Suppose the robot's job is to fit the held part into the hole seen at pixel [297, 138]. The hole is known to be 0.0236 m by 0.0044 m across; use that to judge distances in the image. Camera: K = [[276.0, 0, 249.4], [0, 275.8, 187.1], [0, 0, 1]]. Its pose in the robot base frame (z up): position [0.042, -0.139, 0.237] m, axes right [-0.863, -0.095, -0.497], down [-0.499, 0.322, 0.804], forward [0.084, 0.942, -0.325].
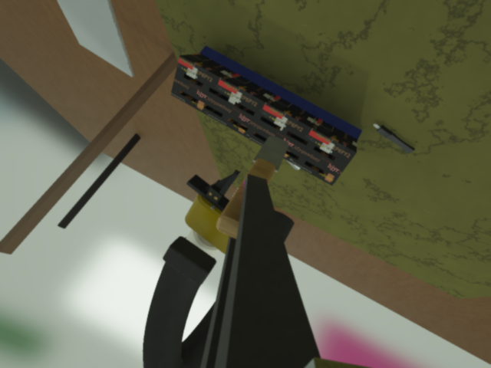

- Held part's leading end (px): (280, 138)
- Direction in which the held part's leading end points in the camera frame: [0.26, -0.46, 0.85]
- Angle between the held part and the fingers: 16 degrees
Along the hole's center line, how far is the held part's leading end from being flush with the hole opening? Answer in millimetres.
Can't tell exactly from this far: probably 18 to 48 mm. A closer look would help.
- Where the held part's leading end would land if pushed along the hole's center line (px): (285, 132)
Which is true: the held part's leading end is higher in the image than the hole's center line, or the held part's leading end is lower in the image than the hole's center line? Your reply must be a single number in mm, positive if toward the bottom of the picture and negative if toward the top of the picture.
-5.2
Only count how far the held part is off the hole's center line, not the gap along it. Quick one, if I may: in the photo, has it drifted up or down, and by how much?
Up, 5.2 mm
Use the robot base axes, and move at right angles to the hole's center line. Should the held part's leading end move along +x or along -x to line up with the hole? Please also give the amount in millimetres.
13.8 mm -x
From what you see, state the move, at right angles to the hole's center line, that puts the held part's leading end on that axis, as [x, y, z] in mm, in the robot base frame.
[-13.8, -0.2, -0.2]
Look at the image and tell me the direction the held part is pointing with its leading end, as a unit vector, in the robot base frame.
[0.08, 0.63, -0.77]
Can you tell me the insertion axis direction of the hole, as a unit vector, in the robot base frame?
[0.00, 0.60, -0.80]
